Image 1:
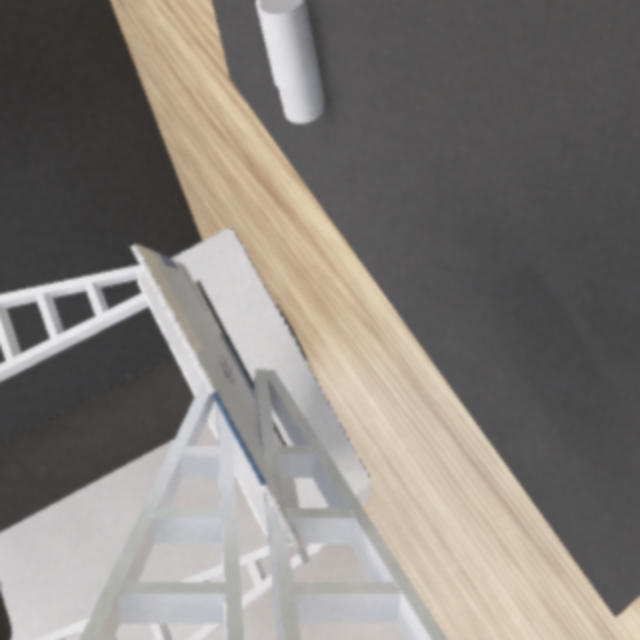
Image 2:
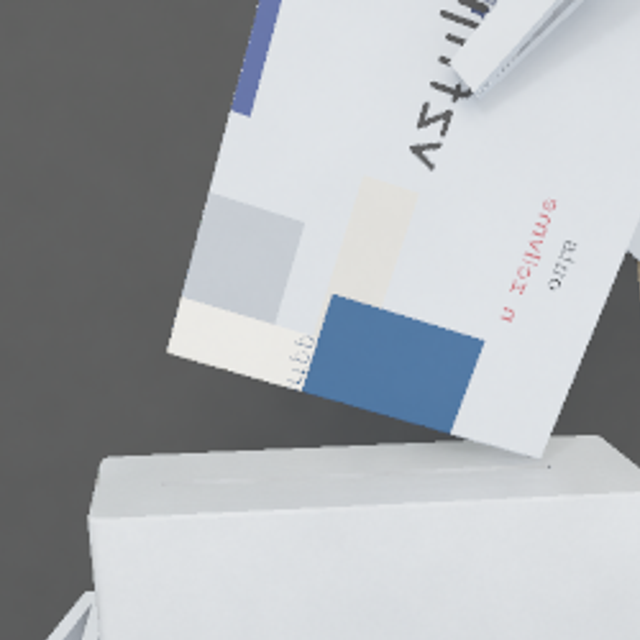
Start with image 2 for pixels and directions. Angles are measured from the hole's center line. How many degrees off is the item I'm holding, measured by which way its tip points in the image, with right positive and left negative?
-19°
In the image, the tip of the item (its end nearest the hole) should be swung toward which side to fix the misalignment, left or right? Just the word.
right
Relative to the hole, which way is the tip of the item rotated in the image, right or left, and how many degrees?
Left, 19 degrees
